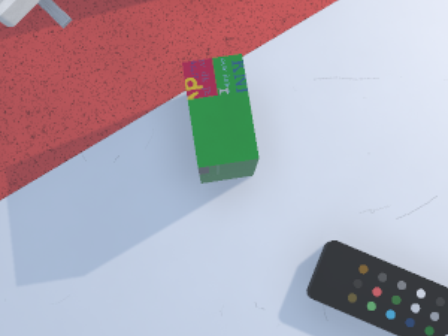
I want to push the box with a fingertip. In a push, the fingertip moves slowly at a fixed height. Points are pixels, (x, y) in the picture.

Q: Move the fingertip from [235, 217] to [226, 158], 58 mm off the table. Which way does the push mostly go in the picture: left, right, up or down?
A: up

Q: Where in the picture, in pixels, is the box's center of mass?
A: [220, 123]

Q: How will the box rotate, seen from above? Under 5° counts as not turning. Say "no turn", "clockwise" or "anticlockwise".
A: no turn
